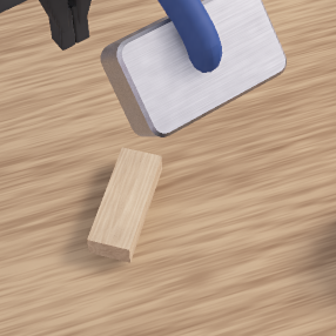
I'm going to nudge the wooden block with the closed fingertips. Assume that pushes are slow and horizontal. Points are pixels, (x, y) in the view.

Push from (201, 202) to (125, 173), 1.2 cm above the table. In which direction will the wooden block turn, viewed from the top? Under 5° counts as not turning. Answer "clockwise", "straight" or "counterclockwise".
counterclockwise
